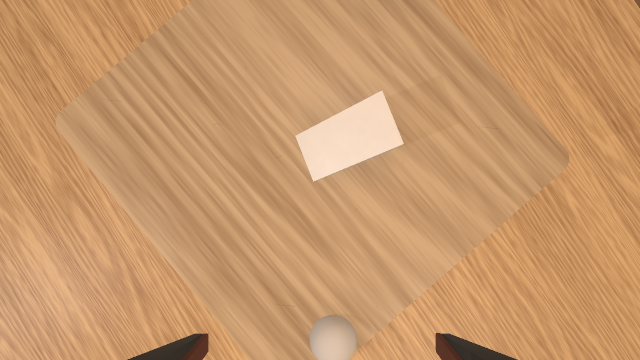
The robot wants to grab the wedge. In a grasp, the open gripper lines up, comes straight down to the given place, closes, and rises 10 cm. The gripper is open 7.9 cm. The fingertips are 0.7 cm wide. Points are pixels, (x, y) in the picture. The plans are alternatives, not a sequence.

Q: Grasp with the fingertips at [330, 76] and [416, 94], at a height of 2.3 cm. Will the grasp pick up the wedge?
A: No

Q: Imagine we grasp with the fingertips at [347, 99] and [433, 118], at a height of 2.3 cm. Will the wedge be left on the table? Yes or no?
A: Yes

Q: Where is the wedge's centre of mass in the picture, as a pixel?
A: [356, 136]
